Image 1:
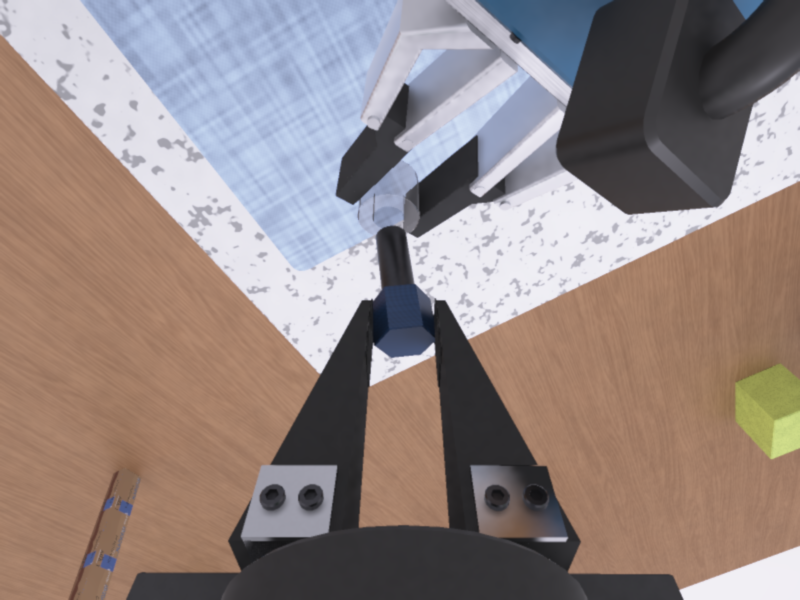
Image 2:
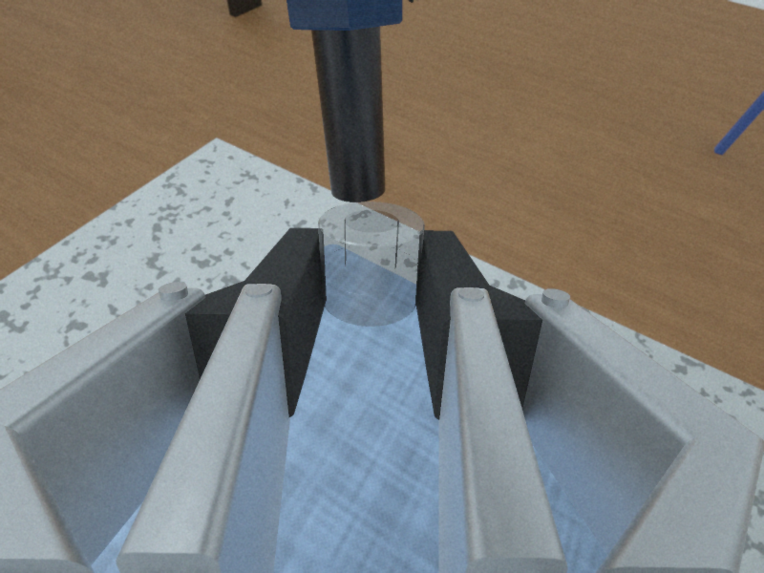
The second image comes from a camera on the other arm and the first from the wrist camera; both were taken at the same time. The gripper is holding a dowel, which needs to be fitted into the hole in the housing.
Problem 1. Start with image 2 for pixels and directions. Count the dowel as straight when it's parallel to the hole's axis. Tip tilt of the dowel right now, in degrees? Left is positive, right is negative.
-4°

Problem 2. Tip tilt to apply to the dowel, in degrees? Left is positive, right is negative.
+4°

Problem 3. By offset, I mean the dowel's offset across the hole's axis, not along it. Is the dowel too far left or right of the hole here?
left

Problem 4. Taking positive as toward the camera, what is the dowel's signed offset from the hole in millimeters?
-3.0 mm

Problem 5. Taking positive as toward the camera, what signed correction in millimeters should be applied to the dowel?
+3.0 mm

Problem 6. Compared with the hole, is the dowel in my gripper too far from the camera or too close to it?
It's too far from the camera.

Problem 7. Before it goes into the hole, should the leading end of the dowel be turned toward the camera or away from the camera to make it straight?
toward

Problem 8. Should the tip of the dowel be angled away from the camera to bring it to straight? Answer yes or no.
no

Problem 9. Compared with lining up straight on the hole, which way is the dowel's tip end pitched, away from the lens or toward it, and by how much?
Away from the lens, 6°
